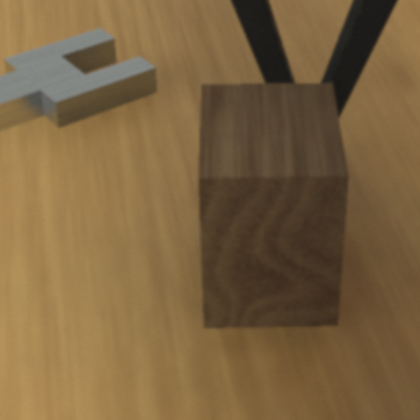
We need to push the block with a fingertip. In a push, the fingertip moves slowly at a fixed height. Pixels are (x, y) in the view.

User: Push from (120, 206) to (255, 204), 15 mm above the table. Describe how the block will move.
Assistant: It slides, and turns clockwise by about 40° (seen from above).

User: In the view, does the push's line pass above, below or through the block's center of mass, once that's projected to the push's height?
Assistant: Above it

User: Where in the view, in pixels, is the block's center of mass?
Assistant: (268, 203)

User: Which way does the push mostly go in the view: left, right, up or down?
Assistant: right
